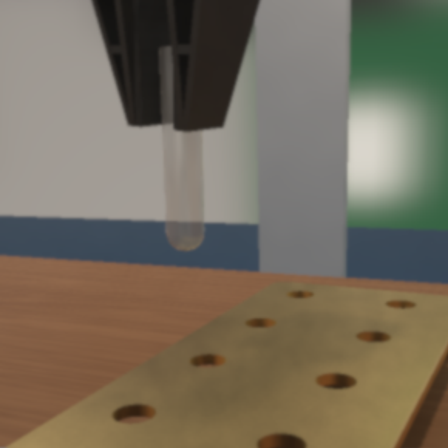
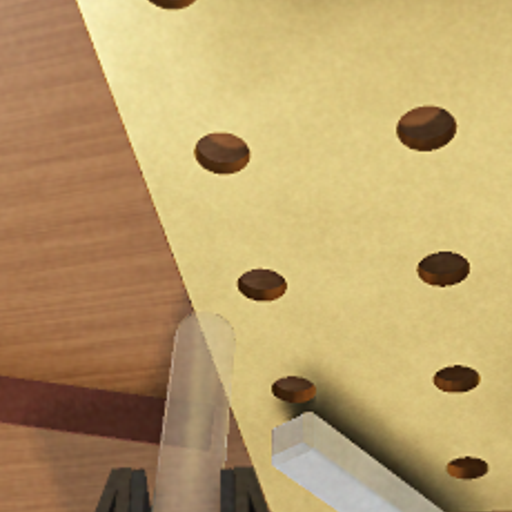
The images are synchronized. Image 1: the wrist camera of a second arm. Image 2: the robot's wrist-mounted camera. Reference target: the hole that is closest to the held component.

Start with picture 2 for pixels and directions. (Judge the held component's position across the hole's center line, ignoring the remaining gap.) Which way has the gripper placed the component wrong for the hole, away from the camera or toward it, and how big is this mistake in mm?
Away from the camera, 6.4 mm.

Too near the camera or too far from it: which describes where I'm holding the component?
Too far from it.

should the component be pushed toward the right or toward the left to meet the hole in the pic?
toward the left

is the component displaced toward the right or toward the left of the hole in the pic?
toward the right

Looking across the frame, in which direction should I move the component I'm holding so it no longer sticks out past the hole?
To the left.
